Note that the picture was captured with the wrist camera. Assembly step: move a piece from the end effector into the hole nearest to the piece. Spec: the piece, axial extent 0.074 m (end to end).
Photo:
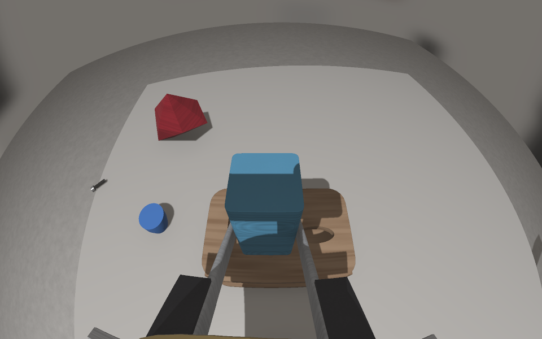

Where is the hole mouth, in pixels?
(250, 235)
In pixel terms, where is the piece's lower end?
(266, 232)
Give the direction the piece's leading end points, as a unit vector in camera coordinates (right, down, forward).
[0.00, 0.64, 0.76]
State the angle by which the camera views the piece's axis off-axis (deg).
23 degrees
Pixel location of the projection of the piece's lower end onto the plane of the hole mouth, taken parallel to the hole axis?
(267, 234)
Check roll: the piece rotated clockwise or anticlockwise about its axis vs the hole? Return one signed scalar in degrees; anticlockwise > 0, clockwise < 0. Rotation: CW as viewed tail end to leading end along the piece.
0
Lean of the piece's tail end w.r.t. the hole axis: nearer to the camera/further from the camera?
Further
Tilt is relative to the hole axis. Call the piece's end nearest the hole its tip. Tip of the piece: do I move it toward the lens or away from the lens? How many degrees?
Away from the lens, 2°
